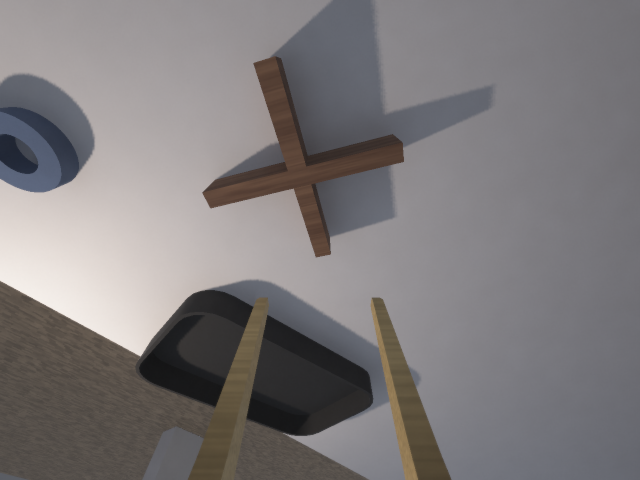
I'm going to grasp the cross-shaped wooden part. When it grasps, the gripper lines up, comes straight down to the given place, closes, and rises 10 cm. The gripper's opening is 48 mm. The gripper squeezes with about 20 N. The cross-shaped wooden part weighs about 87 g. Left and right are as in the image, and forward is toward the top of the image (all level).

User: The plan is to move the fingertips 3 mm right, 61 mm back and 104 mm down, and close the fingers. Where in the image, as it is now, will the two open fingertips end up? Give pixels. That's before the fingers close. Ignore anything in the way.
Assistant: [297, 264] and [349, 264]

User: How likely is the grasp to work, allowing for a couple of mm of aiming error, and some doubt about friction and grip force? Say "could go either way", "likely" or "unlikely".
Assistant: unlikely

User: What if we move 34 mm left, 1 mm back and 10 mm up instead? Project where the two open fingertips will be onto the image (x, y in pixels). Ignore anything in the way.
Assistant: [188, 320] and [297, 320]

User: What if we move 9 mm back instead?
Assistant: [270, 314] and [369, 314]

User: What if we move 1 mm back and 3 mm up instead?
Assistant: [267, 307] and [371, 307]

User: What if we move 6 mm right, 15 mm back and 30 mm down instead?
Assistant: [289, 281] and [370, 281]

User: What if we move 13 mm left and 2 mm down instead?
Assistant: [241, 297] and [342, 297]

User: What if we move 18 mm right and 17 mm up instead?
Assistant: [305, 330] and [421, 330]

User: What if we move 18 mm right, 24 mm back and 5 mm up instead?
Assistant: [307, 343] and [402, 343]

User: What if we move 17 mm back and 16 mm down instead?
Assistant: [276, 302] and [363, 302]
